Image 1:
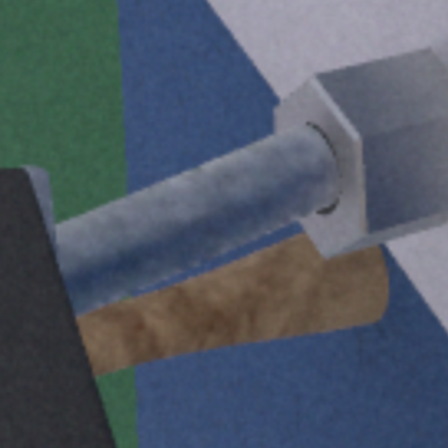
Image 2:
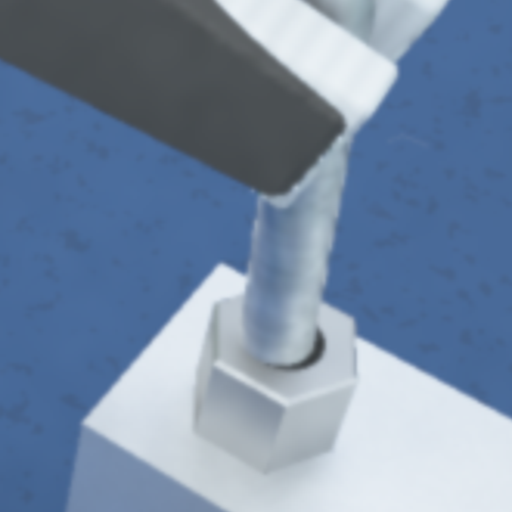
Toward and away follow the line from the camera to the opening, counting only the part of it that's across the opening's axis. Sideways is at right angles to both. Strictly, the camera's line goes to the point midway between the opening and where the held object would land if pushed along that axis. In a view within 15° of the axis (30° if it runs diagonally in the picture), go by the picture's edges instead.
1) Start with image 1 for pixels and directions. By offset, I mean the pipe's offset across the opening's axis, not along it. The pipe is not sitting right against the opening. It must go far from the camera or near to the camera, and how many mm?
Far from the camera, by 1.2 mm.
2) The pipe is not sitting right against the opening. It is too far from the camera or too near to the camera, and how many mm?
Too near to the camera, by 1.2 mm.
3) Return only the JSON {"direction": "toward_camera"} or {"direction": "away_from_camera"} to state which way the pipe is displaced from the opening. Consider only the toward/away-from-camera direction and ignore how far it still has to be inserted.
{"direction": "toward_camera"}
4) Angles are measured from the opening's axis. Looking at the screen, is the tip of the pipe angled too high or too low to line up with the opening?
Too high
